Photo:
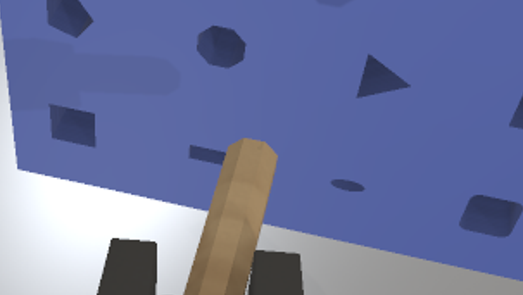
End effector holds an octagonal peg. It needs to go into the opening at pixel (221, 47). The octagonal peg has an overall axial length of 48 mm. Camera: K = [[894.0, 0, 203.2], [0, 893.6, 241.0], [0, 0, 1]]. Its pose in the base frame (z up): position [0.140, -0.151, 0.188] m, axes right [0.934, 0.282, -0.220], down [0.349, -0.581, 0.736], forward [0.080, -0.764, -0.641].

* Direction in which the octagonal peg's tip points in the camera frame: [0.22, -0.74, 0.64]
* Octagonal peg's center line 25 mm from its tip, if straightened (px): (218, 279)

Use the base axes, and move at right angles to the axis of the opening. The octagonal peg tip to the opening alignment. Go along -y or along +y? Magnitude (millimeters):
+y, 3 mm

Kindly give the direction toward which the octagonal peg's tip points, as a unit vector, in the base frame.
[0.00, 0.00, -1.00]

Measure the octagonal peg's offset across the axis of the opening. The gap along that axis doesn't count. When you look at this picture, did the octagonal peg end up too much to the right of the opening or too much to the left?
right

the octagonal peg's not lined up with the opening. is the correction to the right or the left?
to the left

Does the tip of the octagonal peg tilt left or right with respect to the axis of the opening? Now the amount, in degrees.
0°
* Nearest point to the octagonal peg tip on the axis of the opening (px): (194, 122)
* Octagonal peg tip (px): (252, 157)
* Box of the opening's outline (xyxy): [196, 25, 245, 67]

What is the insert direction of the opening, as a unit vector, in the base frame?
[0.00, 0.00, -1.00]

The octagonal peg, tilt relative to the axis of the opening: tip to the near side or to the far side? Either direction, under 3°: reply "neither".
neither

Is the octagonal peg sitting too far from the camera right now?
Yes
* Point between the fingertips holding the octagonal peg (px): (203, 275)
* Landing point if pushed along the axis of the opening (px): (273, 81)

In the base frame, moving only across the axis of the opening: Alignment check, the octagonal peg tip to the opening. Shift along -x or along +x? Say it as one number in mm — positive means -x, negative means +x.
+10
